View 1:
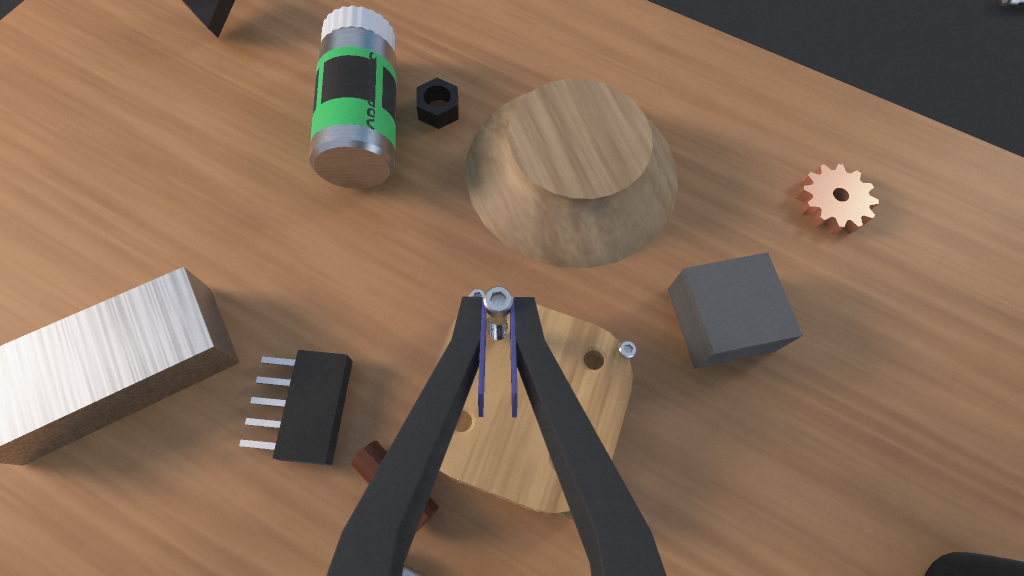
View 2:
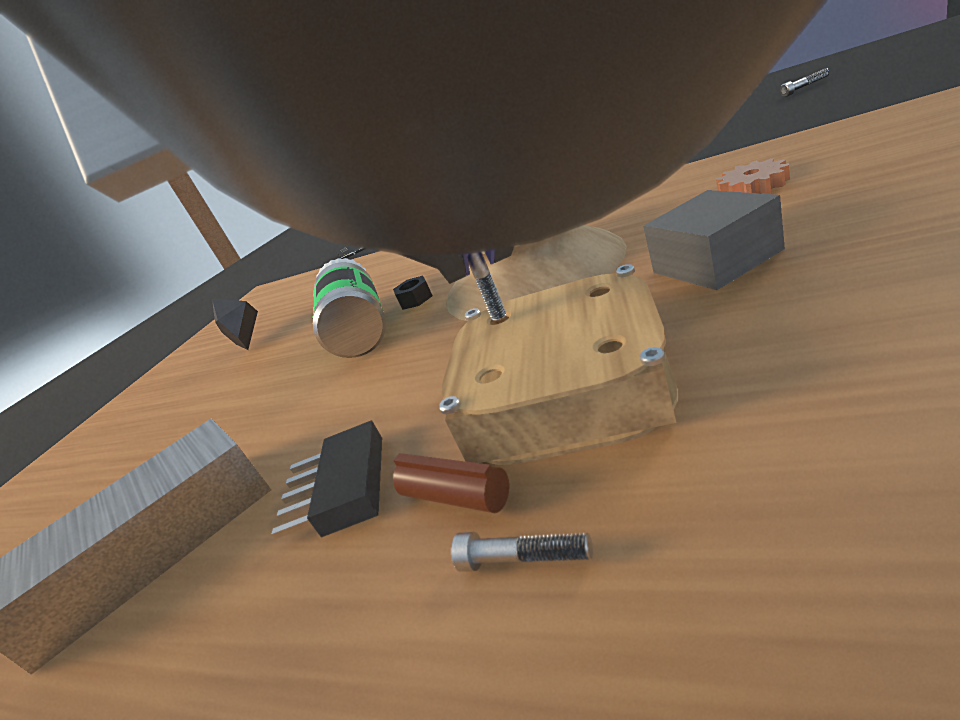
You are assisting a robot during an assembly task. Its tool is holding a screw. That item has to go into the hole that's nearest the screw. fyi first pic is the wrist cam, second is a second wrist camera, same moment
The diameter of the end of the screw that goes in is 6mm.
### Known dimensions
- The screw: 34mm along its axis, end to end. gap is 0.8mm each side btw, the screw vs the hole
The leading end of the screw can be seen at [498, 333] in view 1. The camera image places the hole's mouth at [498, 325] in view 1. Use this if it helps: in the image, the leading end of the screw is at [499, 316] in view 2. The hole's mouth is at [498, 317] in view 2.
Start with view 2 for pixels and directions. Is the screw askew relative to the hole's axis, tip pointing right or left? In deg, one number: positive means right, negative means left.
1

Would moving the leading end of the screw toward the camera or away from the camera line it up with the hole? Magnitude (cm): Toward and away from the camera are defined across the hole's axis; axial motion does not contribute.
0.4 cm away

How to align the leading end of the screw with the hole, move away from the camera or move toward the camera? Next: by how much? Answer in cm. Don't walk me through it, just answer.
0.4 cm away

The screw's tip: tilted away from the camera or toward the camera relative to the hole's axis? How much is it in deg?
1° toward
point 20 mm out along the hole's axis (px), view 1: [499, 306]
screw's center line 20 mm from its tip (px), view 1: [498, 314]
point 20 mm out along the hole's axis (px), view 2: [480, 270]
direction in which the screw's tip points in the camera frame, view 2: [0.37, 0.81, 0.45]
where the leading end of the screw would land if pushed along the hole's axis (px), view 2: [501, 321]
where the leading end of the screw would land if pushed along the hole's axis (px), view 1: [498, 335]
